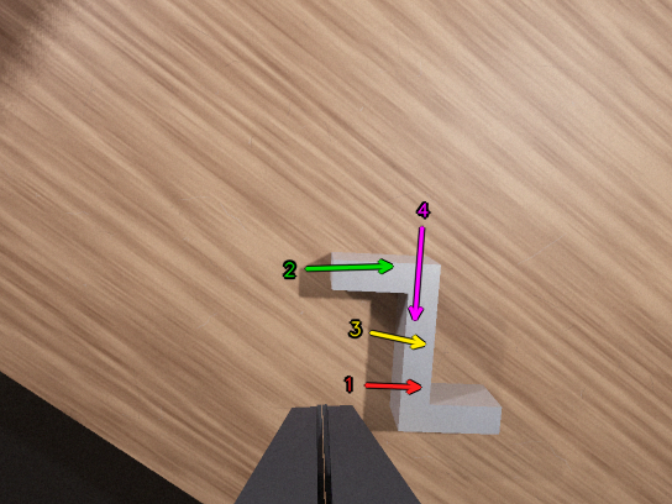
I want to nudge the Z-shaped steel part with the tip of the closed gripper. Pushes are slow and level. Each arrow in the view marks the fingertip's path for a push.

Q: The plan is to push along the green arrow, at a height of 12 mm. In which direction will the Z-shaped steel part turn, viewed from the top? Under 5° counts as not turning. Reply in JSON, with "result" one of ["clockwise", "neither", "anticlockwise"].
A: {"result": "clockwise"}
